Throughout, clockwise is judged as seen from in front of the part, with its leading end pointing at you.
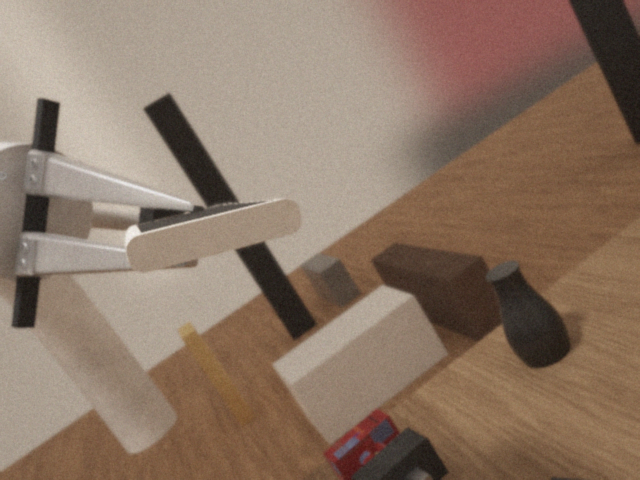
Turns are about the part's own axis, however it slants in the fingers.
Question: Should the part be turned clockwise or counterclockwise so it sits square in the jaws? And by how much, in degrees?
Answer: clockwise, 21°

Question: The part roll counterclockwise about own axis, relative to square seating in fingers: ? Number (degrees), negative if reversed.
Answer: 21
